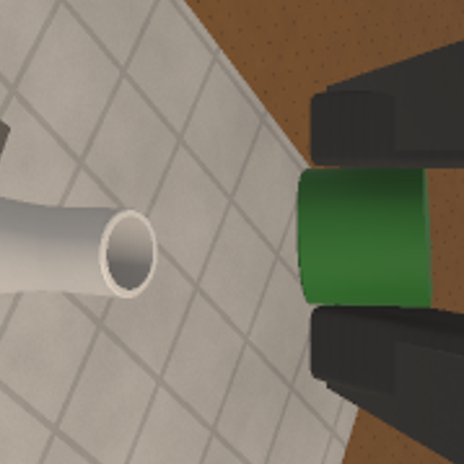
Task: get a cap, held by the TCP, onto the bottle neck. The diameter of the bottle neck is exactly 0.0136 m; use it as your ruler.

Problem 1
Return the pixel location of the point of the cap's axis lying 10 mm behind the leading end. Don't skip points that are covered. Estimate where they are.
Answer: (389, 235)

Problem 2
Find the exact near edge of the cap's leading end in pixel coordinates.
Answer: (296, 233)

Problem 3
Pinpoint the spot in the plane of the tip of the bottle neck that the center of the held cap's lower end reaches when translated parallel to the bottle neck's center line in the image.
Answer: (120, 229)

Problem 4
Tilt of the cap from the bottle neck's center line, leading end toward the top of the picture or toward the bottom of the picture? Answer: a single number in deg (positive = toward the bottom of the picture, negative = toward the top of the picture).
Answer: +3

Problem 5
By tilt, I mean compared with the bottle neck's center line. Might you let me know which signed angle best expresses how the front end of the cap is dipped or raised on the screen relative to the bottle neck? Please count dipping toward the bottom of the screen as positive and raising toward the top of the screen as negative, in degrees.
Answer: +3°

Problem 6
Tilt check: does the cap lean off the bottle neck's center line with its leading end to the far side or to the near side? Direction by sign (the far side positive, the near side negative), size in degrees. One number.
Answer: -23

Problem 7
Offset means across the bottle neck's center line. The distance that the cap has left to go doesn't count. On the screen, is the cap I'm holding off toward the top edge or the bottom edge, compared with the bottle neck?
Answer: top

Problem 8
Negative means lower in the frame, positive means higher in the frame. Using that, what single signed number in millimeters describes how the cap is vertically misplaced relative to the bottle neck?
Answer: +3.5 mm

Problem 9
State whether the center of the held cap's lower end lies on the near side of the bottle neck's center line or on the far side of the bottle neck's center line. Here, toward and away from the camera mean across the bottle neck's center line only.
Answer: Near side

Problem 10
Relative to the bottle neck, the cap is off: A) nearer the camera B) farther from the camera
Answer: A
